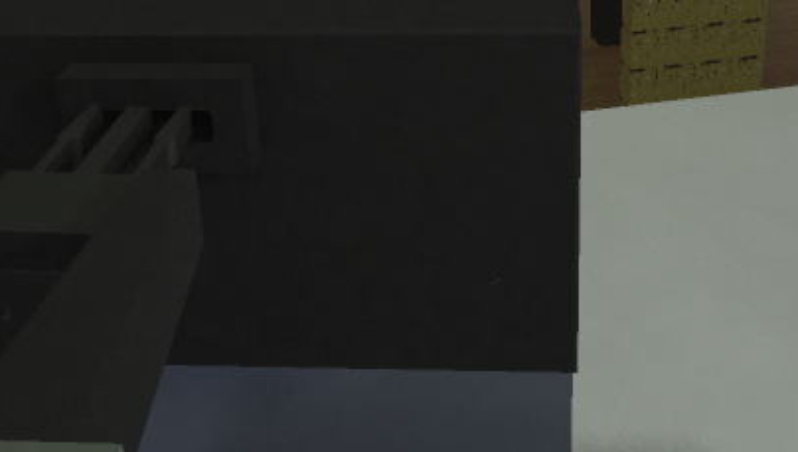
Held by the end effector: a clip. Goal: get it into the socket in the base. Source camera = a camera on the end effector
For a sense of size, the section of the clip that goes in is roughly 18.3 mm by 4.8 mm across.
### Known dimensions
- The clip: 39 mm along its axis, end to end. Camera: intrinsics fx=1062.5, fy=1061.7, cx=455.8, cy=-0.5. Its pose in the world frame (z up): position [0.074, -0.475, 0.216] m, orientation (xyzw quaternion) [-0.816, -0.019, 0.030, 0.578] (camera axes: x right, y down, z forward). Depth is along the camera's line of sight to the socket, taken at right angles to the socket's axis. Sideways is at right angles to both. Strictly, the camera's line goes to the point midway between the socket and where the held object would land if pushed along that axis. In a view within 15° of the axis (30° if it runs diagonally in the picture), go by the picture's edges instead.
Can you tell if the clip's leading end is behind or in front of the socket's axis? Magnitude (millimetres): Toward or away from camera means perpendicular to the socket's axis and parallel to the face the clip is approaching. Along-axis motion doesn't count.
In front, 0.4 mm
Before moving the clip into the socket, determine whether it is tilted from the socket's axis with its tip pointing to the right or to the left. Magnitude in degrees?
0°
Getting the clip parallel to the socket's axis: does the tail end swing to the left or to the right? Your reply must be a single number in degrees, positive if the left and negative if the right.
0
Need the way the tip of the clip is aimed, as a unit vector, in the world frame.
[-0.01, 1.00, 0.00]
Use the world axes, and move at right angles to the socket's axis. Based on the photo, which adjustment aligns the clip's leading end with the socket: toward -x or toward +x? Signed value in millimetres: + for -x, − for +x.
-1.6
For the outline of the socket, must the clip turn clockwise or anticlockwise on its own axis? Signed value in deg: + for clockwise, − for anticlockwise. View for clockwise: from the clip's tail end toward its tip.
-2
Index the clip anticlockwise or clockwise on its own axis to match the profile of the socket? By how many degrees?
Anticlockwise, 2°
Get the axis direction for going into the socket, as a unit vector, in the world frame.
[0.00, 1.00, 0.00]
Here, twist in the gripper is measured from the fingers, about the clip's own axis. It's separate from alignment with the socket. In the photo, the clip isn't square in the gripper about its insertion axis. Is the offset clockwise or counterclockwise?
Clockwise
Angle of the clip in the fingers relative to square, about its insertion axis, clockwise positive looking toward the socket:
+2°
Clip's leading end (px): [141, 118]
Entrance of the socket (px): [154, 126]
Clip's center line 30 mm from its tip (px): [67, 215]
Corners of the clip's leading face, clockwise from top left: [90, 103], [190, 106], [192, 133], [93, 129]
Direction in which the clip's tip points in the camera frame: [0.06, -0.33, 0.94]
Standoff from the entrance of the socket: 0.8 mm
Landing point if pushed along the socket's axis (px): [143, 116]
